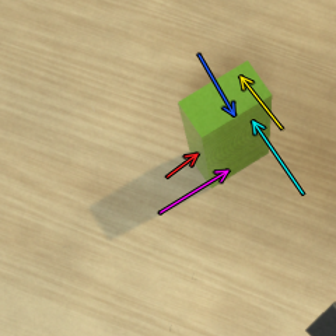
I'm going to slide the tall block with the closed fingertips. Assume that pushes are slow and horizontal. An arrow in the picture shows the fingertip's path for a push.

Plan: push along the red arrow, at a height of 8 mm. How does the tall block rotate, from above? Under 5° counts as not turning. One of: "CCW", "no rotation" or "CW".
CW

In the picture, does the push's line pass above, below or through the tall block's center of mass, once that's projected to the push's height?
Above it

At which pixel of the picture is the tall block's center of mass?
(227, 130)
